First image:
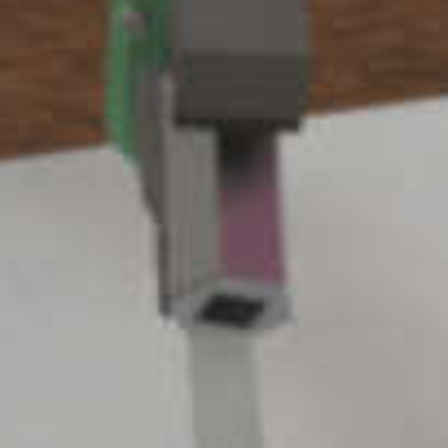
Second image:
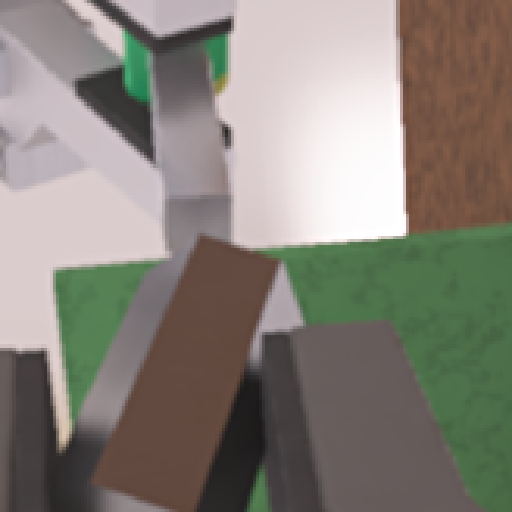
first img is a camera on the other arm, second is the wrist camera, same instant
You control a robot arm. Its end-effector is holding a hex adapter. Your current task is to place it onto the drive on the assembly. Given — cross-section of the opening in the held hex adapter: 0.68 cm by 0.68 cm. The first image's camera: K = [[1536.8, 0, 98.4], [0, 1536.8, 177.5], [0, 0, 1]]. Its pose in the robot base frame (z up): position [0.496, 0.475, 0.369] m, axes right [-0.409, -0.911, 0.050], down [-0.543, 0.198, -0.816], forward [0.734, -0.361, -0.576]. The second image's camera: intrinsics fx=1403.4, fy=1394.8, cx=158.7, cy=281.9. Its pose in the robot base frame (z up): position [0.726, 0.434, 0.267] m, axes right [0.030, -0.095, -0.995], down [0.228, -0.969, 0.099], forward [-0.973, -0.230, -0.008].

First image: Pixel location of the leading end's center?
[231, 311]
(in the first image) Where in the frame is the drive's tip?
[218, 354]
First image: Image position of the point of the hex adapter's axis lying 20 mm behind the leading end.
[224, 163]
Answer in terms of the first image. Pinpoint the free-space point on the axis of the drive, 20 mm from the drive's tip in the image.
[207, 235]
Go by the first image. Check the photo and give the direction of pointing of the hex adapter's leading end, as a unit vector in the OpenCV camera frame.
[-0.01, 0.82, -0.58]
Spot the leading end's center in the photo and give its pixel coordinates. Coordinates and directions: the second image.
[225, 298]
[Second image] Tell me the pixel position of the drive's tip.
[198, 224]
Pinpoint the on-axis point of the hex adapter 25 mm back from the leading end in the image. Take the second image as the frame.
[146, 499]
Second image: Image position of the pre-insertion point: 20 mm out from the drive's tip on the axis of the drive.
[216, 364]
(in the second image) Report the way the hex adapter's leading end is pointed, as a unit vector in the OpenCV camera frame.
[0.27, -0.60, 0.75]
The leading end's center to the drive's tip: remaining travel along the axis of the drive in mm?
8.8 mm
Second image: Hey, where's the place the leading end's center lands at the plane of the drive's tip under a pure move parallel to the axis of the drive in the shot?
[216, 241]
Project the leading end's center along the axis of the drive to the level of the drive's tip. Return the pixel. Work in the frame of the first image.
[236, 366]
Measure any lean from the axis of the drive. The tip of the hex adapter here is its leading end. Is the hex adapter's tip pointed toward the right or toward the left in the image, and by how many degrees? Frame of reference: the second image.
Toward the right, 19°
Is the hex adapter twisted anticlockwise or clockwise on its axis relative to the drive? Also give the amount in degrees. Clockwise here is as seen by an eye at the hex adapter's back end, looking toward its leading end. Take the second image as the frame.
Anticlockwise, 17°
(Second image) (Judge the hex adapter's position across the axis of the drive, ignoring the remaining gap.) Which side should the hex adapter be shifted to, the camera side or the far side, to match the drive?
The camera side, 2.2 mm.
